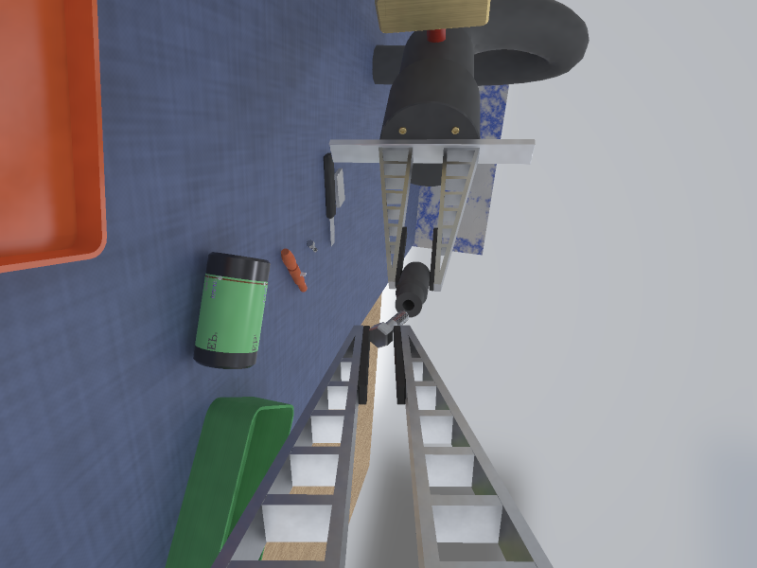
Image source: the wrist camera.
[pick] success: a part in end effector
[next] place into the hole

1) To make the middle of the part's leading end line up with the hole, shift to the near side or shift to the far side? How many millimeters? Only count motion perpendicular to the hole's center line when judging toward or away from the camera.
far side, 4.2 mm
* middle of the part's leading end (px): [403, 316]
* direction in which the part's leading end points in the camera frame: [0.49, -0.32, 0.81]
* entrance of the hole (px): [408, 305]
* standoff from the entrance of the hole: 21.5 mm
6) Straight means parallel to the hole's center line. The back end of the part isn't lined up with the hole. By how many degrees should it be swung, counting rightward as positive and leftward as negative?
+19.5°
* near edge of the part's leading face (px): [404, 310]
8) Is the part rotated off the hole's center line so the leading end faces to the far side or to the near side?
near side
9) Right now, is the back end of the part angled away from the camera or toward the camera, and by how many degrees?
Away from the camera, 5.5 degrees
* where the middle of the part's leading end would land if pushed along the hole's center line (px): [408, 296]
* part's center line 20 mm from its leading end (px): [378, 336]
